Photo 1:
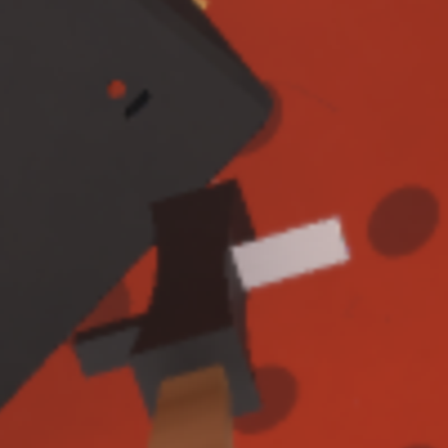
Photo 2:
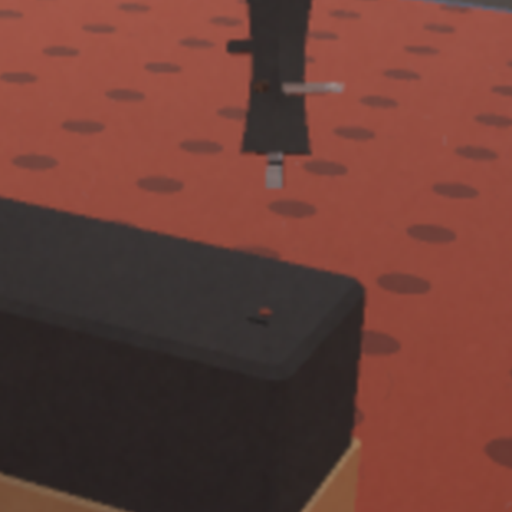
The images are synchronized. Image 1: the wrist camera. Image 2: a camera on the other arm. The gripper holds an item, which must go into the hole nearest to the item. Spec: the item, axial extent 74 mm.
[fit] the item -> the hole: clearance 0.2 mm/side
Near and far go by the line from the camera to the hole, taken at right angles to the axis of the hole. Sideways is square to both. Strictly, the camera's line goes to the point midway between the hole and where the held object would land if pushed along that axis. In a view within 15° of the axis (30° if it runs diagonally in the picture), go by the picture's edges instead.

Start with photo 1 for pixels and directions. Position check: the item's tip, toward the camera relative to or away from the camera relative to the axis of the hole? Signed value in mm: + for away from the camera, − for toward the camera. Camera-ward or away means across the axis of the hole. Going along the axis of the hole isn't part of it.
-0.7
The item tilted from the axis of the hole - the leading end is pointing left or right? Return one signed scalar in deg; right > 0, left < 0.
15
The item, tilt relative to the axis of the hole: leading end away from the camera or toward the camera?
away
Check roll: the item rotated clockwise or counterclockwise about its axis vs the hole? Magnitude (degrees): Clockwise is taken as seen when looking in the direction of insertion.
Unclear from this view: probably between 58 deg clockwise and 18 deg clockwise. I'd look again from closer, or from another side.
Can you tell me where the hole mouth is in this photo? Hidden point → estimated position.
[137, 104]
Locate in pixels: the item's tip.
[207, 200]
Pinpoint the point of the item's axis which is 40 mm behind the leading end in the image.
[192, 436]
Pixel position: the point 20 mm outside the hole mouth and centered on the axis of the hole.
[194, 193]
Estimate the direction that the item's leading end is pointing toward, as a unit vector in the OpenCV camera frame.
[-0.01, -0.22, 0.98]
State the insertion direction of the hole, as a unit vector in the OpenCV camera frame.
[-0.37, -0.32, 0.88]
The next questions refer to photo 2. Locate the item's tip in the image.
[274, 188]
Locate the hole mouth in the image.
[257, 321]
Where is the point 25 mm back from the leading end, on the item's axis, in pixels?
[278, 34]
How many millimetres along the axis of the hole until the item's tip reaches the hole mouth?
23.0 mm
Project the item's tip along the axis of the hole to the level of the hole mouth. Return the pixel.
[263, 321]
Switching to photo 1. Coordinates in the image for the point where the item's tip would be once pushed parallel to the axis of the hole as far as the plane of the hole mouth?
[140, 97]
